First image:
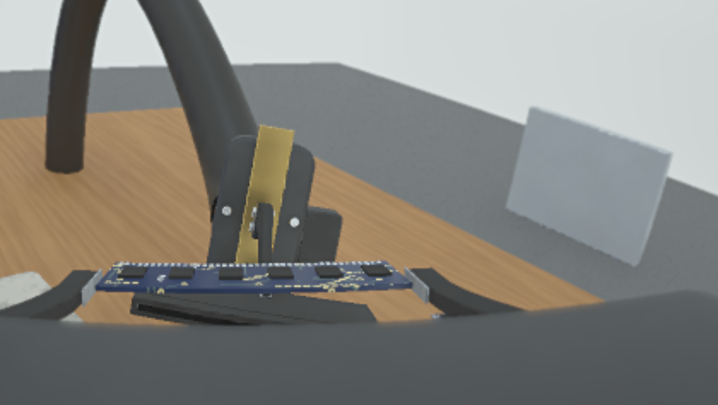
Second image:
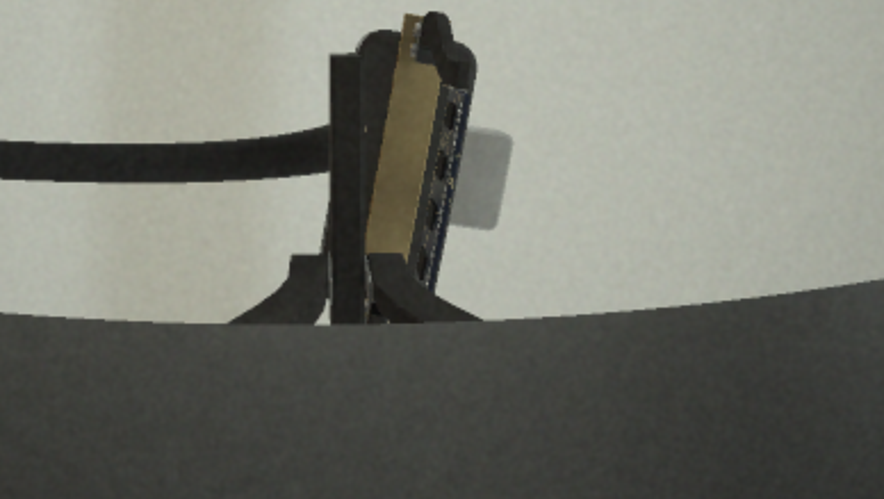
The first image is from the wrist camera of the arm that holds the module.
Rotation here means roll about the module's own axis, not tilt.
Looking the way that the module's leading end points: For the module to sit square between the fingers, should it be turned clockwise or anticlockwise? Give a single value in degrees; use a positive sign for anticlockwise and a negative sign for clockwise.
0.0
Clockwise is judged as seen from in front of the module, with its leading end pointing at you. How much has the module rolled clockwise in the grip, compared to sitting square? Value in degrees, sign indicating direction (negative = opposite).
0.0
